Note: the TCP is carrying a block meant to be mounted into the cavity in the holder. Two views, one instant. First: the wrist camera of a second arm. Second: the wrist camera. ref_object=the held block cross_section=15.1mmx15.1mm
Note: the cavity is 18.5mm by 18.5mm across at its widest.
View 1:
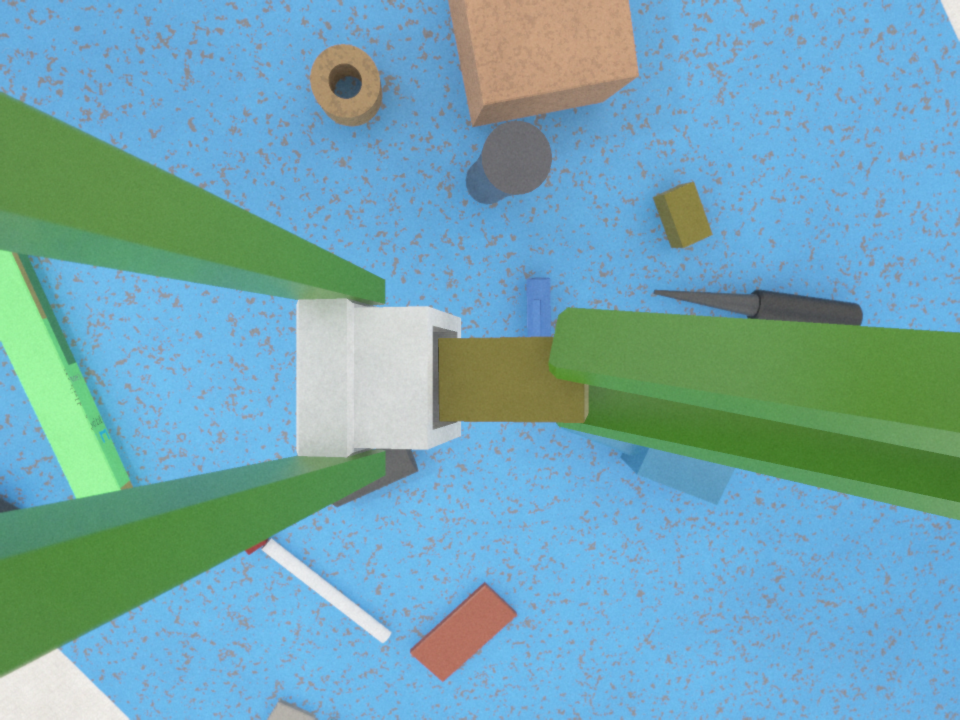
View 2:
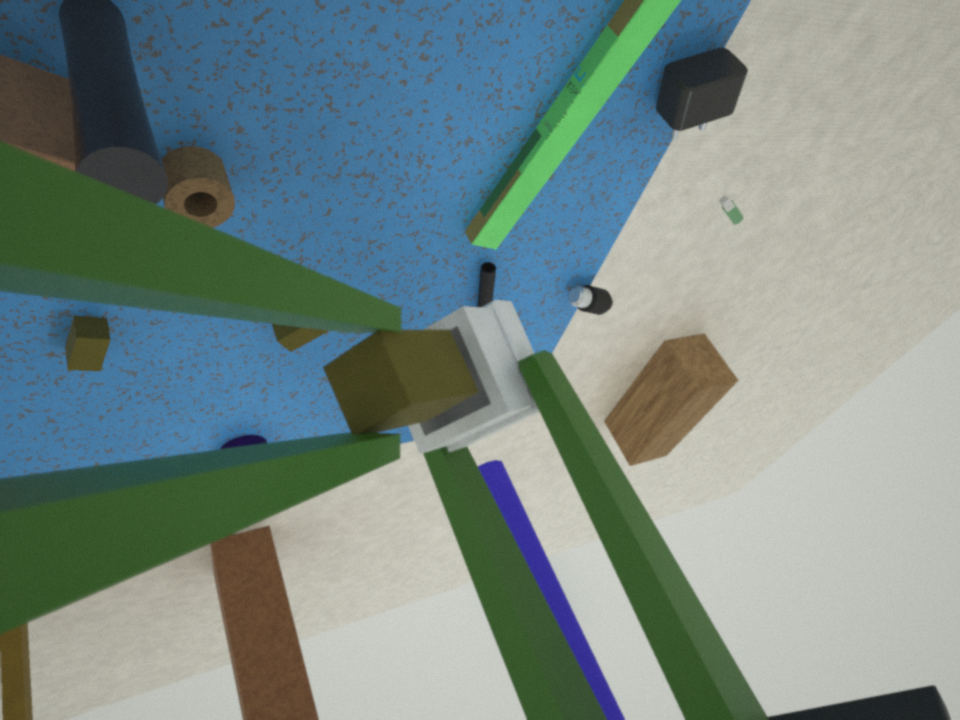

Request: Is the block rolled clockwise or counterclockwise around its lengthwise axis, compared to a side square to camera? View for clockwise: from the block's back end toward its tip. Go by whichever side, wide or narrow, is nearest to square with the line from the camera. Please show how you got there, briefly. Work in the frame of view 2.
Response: Across its tip, its midline runs from (424, 345) to (452, 406)
Square to the camera, that would run from (434, 342) to (442, 410)
So it's rolled about 21° counterclockwise
Answer: counterclockwise
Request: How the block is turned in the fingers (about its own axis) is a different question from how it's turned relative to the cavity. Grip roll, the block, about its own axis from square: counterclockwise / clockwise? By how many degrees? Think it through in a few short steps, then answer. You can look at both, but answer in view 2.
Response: Across its tip, its midline runs from (424, 345) to (452, 406)
Square in the fingers, that would run from (437, 341) to (439, 410)
So it's rolled about 27° counterclockwise
Answer: counterclockwise, 27 degrees
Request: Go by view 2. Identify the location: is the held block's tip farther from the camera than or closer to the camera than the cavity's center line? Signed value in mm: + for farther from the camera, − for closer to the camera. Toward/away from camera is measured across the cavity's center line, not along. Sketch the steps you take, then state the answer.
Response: View 2: tip at (438, 376), cavity at (440, 381)
View 1: tip at (448, 378), cavity at (445, 377)
Let g be the gap along the axis, d the offset away from view 2's camera, and s the offset downward in view 2
s ≈ -1.3 mm
In view 2 it looks 0.4 mm out along the axis: 0.52 g + 0.86 d + 0.01 s = 0.4
In view 1 it looks 0.6 mm out along the axis: 0.97 g + 0.08 d - 0.24 s = 0.6
Solving: g = 0.3 mm, d = 0.3 mm
Answer: 0.3
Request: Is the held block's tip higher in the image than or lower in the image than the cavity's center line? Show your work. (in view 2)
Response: Tip at (438, 376), cavity at (440, 381)
Gap along the axis ≈ 0.2 mm
Pushed straight in, it lands at (438, 376)
Its miss has a component of 6.1 px up in the image
Scale that way ≈ 4.53 px/mm
Offset = 6.1 / 4.53 = 1.3 mm
Answer: higher
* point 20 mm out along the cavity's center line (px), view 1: (550, 377)
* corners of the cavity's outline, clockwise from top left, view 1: (432, 325), (457, 331), (457, 422), (432, 430)
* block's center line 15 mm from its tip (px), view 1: (525, 377)
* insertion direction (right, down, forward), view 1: [-0.98, 0.00, 0.20]
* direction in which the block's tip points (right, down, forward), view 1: [-0.98, 0.01, 0.20]
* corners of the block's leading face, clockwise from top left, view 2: (399, 361), (450, 329), (479, 391), (426, 421)
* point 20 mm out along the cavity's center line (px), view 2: (388, 388)
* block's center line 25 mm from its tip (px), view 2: (369, 384)
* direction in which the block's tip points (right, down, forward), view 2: [0.46, -0.06, 0.89]
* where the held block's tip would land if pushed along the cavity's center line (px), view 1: (447, 378)
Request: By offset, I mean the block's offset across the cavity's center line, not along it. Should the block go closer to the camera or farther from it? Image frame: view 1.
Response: Closer
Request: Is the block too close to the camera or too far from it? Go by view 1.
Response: Too far
